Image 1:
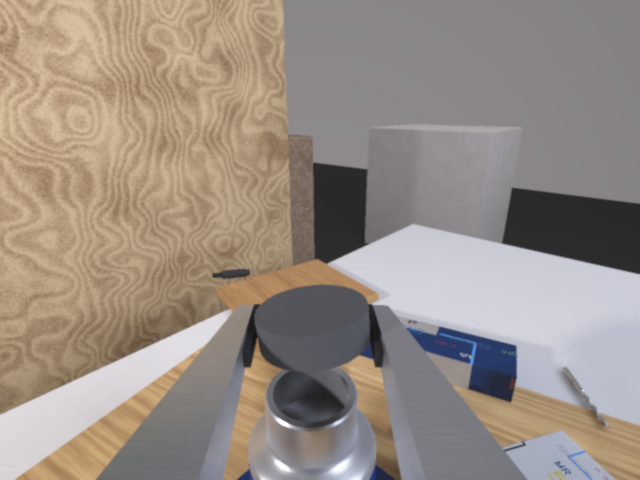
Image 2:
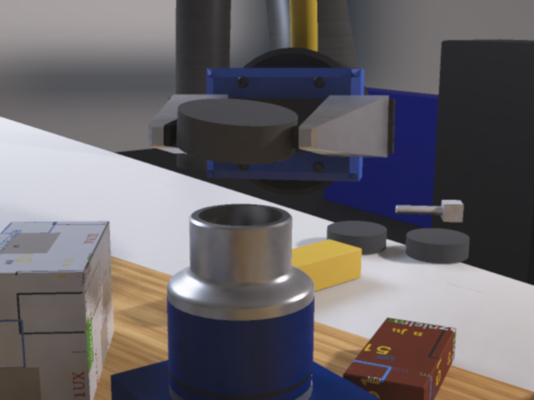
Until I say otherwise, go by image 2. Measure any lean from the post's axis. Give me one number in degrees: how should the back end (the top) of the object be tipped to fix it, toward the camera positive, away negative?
-6°
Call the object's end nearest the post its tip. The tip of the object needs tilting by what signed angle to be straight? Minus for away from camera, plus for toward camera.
+6°
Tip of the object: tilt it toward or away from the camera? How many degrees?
Toward, 6°
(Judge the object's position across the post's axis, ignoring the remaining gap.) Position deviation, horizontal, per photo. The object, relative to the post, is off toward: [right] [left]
Left
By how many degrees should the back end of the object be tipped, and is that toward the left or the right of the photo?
4°, toward the left.
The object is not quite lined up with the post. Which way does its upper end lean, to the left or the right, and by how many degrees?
To the right, 4°
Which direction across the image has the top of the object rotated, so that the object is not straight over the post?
Right
